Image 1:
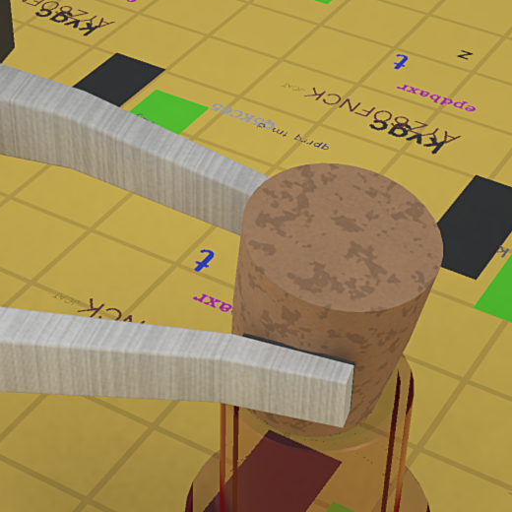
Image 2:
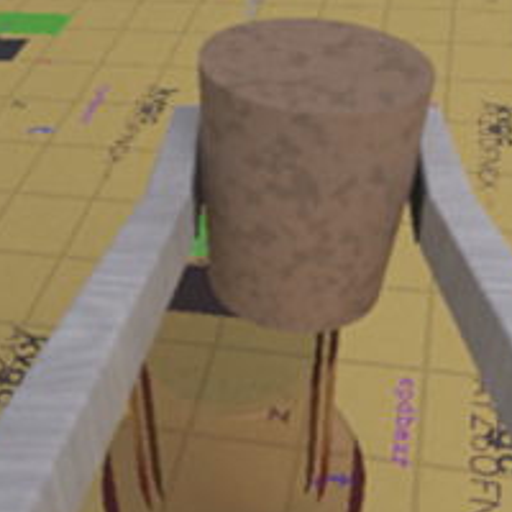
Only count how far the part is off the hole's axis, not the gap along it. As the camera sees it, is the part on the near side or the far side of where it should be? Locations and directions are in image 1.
the near side
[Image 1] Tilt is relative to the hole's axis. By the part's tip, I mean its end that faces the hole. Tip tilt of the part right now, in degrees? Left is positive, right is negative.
+7°
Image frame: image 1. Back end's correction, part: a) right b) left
b
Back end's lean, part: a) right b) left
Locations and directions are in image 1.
a
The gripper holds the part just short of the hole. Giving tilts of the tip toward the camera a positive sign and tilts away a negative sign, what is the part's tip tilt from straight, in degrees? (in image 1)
-5°
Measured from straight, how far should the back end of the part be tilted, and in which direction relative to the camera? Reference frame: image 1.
5°, away from the camera
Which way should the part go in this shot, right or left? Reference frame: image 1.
It should go right.
